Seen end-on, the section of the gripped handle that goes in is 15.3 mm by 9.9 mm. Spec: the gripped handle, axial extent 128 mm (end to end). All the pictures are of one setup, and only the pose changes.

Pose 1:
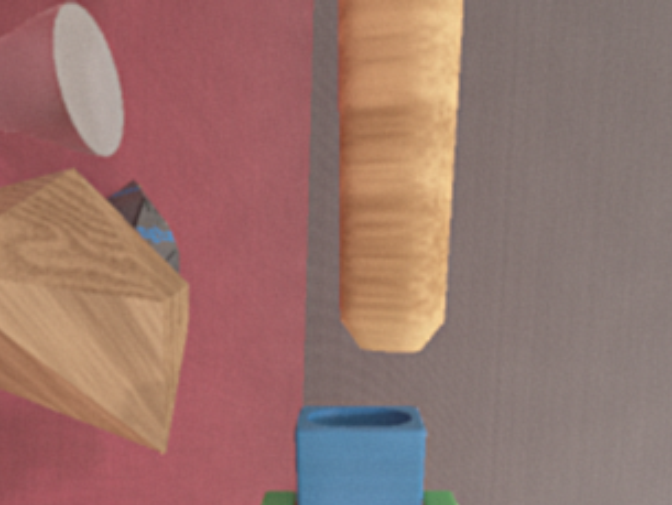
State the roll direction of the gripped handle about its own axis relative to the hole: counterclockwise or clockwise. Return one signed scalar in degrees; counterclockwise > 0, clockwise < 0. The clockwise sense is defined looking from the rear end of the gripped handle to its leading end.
-24

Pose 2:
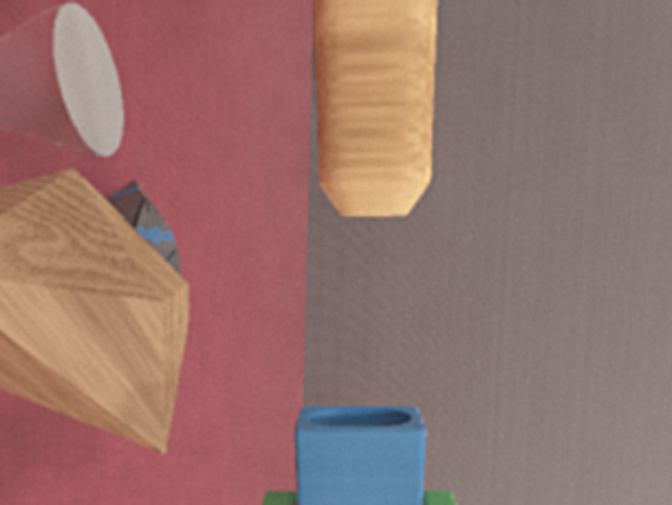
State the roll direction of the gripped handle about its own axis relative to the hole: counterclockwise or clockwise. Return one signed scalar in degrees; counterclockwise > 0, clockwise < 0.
-5

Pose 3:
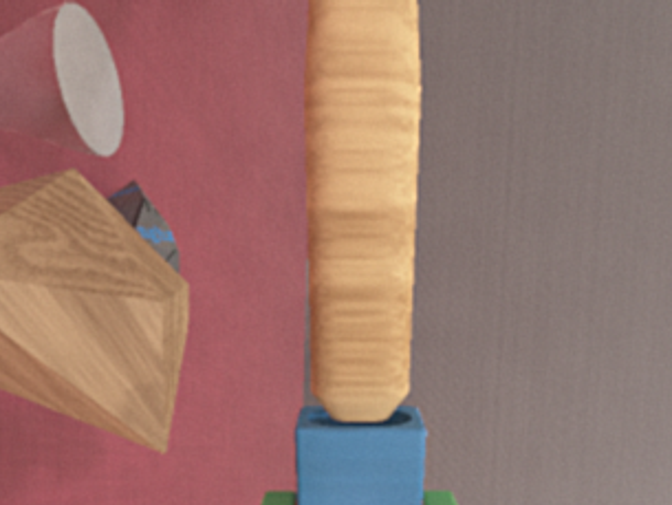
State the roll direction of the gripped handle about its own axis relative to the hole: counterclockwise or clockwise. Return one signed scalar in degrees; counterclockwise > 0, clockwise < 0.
0

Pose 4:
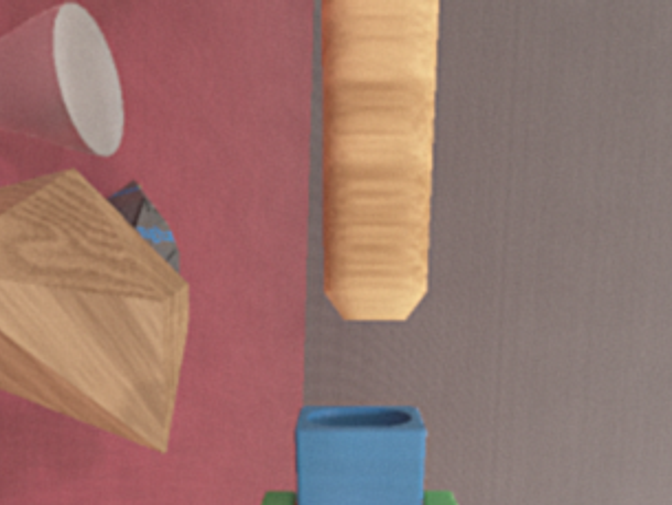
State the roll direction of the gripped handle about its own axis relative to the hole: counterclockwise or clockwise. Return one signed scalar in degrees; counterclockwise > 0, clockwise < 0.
0
